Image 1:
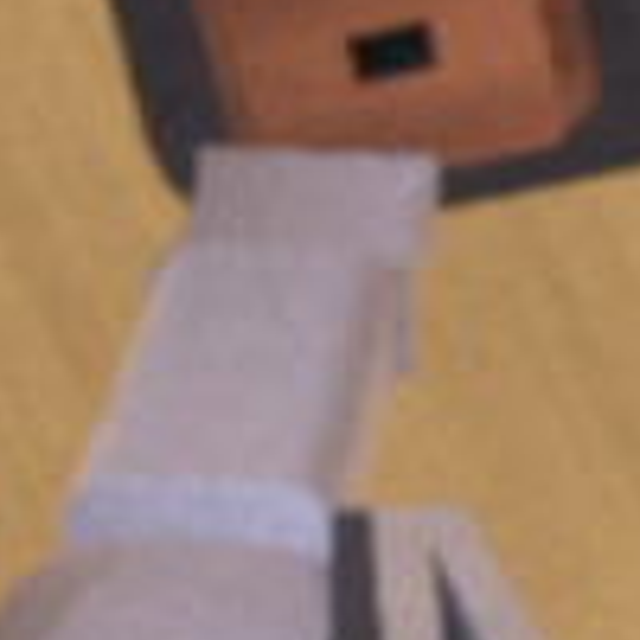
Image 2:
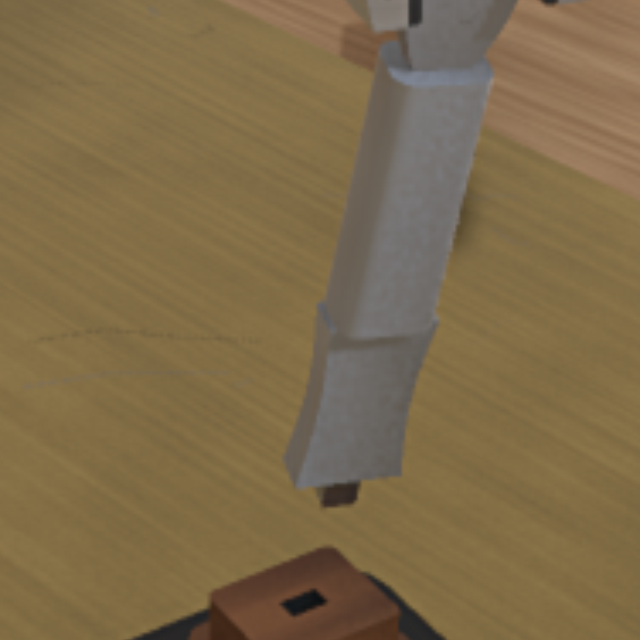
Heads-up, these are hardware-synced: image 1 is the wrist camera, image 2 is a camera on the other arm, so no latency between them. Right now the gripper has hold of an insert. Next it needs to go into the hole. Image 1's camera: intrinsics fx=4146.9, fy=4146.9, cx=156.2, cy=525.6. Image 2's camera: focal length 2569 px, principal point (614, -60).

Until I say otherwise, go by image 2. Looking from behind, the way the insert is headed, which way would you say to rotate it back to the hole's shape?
Counterclockwise.
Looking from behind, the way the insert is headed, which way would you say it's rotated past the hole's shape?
Clockwise.
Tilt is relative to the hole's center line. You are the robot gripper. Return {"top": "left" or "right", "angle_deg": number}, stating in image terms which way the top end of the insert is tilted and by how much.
{"top": "right", "angle_deg": 9}
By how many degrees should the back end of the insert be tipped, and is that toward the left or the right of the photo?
9°, toward the left.
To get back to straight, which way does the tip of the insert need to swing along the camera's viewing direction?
Toward the camera
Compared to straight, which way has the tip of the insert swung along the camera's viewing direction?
Away from the camera
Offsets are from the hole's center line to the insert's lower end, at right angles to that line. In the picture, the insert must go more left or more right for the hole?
More left
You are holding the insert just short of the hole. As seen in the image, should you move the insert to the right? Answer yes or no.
No
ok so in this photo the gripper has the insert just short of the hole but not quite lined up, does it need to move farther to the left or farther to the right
farther to the left
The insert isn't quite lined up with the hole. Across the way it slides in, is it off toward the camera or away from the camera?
away
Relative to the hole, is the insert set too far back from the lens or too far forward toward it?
Too far back from the lens, 2 mm.
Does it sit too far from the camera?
Yes.
